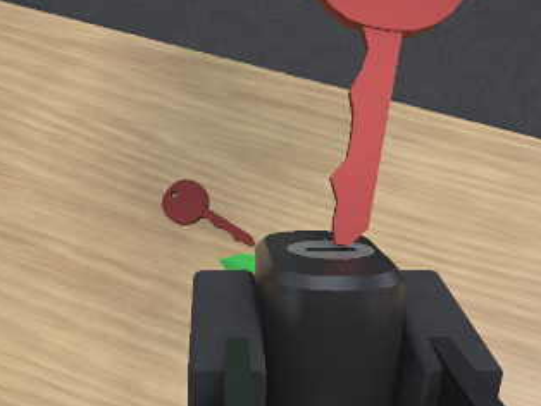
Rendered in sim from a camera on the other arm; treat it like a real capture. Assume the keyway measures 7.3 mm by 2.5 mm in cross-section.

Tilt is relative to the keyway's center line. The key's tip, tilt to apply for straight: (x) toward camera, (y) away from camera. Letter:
y
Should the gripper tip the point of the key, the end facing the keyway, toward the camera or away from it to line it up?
Away from it
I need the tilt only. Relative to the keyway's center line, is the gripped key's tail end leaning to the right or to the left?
Right
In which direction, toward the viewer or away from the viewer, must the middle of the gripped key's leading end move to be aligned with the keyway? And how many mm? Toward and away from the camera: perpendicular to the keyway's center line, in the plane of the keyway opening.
Toward, 0.5 mm
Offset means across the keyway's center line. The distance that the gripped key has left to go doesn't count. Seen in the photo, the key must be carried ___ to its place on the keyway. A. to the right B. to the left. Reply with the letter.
B
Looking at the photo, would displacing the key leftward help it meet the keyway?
Yes
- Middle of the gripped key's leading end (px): (341, 245)
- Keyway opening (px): (330, 249)
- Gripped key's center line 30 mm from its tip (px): (375, 45)
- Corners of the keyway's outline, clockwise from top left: (304, 247), (353, 247), (356, 251), (306, 251)
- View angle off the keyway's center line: 78.0°
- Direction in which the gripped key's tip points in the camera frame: [-0.17, 0.98, -0.02]
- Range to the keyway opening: 11.0 cm
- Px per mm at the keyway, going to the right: 6.9
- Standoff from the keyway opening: 0.5 mm
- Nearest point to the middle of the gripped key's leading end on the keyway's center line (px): (330, 245)
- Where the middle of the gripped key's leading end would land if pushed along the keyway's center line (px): (340, 248)
